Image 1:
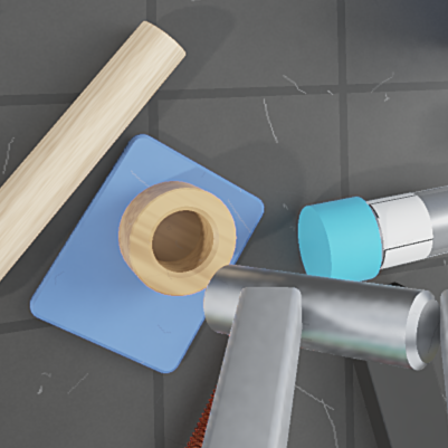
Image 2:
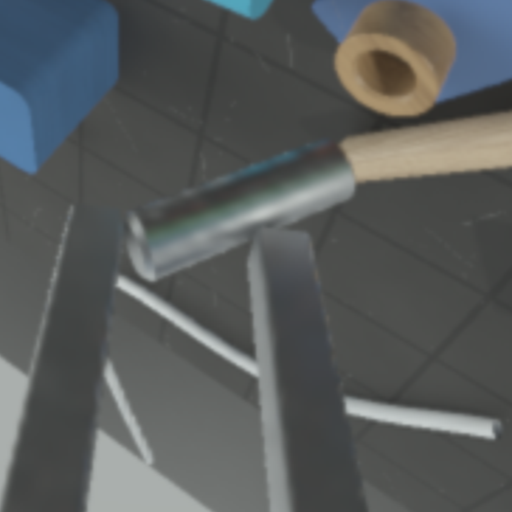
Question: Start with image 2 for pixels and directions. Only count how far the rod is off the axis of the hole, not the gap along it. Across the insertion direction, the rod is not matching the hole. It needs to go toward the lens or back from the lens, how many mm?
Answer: Back from the lens, 5.0 mm.

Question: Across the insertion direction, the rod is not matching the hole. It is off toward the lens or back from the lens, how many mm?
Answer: Toward the lens, 5.0 mm.

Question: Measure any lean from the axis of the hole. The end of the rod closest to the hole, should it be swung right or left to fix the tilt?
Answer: It should be swung left.

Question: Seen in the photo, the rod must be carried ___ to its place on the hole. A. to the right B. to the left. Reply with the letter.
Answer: B

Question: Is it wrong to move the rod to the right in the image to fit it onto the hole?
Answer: Yes

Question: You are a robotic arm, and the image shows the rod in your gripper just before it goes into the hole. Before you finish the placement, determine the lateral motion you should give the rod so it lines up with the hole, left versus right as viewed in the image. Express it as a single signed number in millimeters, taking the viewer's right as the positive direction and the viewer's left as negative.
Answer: -0.7 mm
